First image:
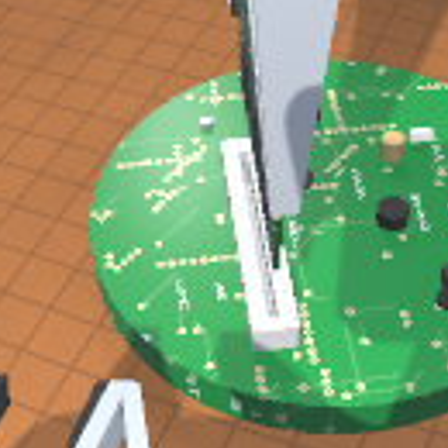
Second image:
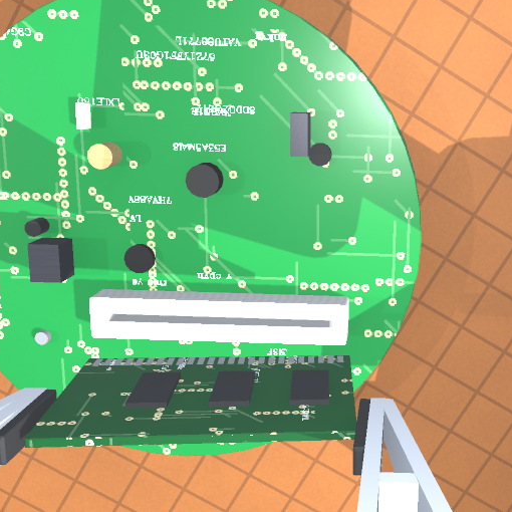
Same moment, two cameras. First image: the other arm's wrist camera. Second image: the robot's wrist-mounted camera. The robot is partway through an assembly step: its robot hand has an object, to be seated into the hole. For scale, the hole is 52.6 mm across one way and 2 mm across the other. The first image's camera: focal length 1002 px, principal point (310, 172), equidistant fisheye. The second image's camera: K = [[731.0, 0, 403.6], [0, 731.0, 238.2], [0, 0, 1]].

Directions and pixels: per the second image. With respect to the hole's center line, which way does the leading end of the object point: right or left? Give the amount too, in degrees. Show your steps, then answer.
Leading end at (222, 360)
30 mm back along its center line: (198, 429)
If it were straight, that would be at (177, 428)
The difference has a component of 20.4 px right
At about 6.04 px/mm, that's 20.4 / 6.04 = 3.4 mm
Its rear end leans asin(3.4 / 30) = 7° that way, so its leading end points left
Answer: 7 deg left

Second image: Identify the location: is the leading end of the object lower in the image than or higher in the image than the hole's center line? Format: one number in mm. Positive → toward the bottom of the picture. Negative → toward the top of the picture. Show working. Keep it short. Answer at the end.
Leading end at (222, 360), hole at (218, 321)
Gap along the axis ≈ 23.8 mm
Pushed straight in, it lands at (247, 322)
Its miss has a component of 1.0 px toward the bottom of the picture
Scale that way ≈ 4.02 px/mm
Offset = 1.0 / 4.02 = 0.2 mm
Answer: 0.2
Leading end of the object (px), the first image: (258, 168)
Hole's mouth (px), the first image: (256, 225)
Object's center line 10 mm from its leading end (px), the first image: (258, 135)
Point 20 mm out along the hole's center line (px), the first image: (255, 160)
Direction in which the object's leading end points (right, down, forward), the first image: [-0.03, 0.65, 0.76]
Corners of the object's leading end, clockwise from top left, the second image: (92, 358), (346, 355), (346, 362), (93, 365)
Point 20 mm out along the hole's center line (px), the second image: (194, 352)
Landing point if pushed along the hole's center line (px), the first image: (260, 246)
